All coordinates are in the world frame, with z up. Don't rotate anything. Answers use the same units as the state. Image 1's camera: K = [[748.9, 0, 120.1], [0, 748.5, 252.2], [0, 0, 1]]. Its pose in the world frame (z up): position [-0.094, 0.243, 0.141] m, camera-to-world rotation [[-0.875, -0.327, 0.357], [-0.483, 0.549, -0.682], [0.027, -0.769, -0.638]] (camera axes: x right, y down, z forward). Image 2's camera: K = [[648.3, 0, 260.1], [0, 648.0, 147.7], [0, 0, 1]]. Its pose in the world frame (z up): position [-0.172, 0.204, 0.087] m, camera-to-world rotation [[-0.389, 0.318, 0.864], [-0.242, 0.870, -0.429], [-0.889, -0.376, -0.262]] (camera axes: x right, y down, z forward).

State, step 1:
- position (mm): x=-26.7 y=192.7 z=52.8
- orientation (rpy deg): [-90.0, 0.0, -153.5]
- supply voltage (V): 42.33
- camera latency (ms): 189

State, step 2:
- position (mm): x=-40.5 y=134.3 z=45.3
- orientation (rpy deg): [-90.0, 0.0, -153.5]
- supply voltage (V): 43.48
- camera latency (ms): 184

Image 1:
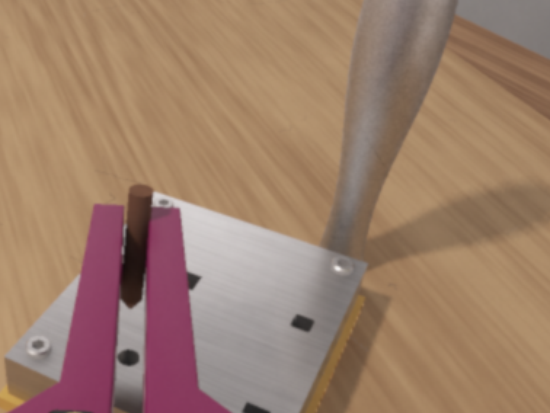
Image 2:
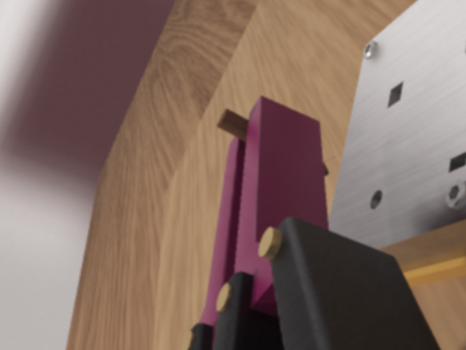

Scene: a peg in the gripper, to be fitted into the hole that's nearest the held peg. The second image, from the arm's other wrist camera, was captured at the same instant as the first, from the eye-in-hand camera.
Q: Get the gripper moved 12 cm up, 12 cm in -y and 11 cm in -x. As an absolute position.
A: x=-150.5 y=14.3 z=165.3

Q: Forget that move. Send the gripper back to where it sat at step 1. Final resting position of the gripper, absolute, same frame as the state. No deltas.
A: x=-26.7 y=192.7 z=52.8

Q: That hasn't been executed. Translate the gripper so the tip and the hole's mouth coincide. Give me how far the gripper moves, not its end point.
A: x=-1.2 y=1.9 z=-13.3

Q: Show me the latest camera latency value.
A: 184 ms
